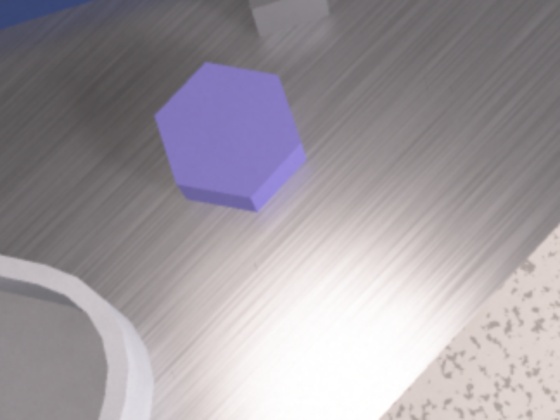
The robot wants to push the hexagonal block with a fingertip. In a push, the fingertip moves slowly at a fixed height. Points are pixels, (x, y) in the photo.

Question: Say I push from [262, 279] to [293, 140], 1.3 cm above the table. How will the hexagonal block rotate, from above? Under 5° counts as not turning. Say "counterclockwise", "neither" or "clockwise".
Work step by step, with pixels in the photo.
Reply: In the photo, it goes mostly up.
The center of mass is at [231, 138].
The push's line passes right of the center of mass.
Pushing up, right of the center of mass, turns it counterclockwise.
Answer: counterclockwise
